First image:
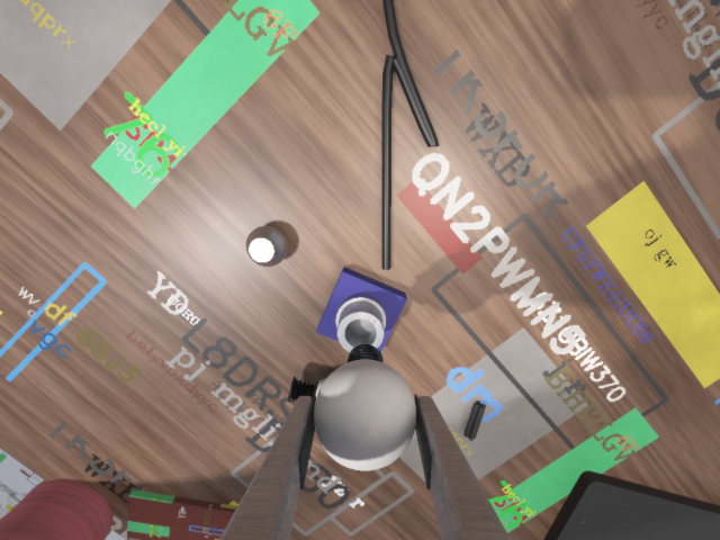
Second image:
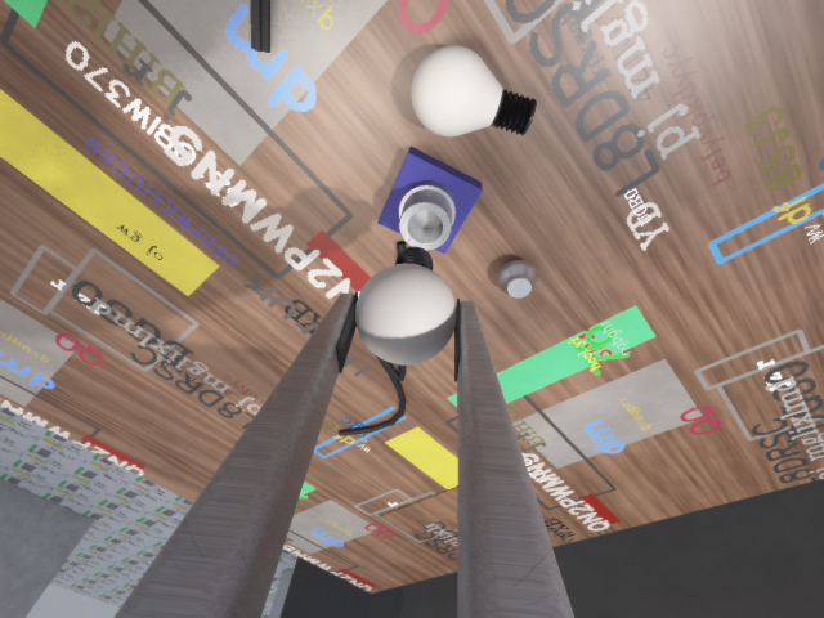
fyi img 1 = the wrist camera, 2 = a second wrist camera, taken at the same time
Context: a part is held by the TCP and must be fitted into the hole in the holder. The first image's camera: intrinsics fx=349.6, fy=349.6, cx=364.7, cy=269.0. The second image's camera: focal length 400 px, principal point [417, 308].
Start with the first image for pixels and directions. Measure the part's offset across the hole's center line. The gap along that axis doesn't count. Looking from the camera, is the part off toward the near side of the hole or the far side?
Near side

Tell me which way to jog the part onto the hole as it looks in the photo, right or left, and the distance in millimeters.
Left, 2.6 millimeters

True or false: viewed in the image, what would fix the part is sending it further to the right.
False

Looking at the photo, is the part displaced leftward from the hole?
No
